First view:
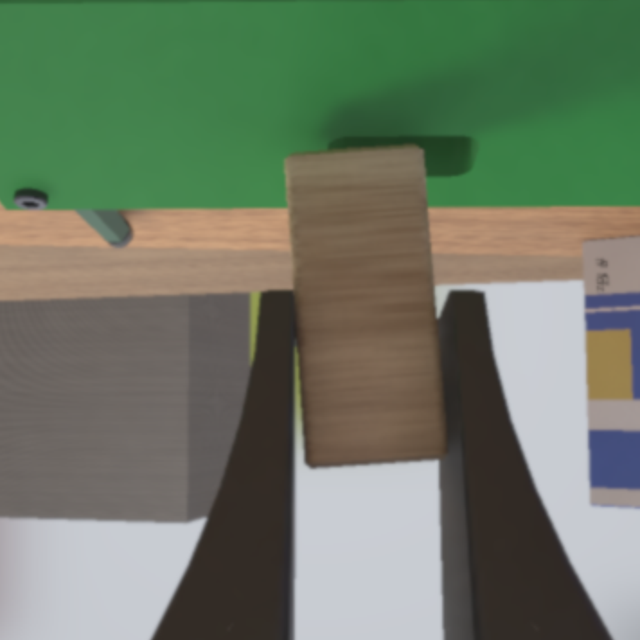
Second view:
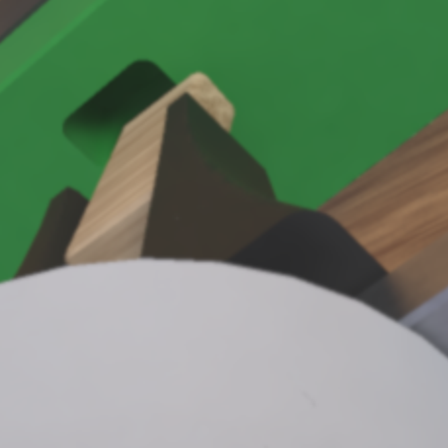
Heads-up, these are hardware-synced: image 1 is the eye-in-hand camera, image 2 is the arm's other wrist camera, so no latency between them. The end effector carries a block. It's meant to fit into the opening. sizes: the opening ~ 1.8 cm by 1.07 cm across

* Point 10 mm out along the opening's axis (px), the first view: [404, 234]
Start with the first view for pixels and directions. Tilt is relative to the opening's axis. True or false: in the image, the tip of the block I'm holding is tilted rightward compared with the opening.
False
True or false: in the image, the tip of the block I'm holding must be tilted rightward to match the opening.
True
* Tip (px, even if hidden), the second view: [178, 120]
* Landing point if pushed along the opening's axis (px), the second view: [178, 111]
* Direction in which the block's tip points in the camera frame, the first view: [-0.07, -0.99, 0.13]
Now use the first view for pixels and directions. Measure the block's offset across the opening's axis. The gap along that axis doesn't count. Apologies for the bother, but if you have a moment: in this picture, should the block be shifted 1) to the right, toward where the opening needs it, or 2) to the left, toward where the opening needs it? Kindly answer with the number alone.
1
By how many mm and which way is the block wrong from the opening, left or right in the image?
5.8 mm left
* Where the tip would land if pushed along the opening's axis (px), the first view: [352, 137]
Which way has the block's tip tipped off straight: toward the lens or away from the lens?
Toward the lens, by 10.6°.
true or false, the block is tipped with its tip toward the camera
true
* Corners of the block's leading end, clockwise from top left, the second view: [125, 130], [199, 73], [232, 110], [157, 166]
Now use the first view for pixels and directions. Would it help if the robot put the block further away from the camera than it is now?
Yes
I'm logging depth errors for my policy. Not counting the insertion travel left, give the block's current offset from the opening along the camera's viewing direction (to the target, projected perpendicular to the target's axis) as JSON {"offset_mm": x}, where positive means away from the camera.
{"offset_mm": -5.4}
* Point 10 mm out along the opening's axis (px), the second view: [121, 150]
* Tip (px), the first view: [352, 157]
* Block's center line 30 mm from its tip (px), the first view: [372, 419]
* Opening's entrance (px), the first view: [401, 157]
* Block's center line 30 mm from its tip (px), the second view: [140, 228]
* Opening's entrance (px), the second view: [123, 114]
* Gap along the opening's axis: 0.0026 m
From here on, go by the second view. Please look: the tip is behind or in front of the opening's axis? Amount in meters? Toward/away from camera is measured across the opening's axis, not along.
In front, 0.0005 m
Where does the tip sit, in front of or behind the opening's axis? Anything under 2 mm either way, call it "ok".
ok
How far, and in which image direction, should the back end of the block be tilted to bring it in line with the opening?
9.8° to the right
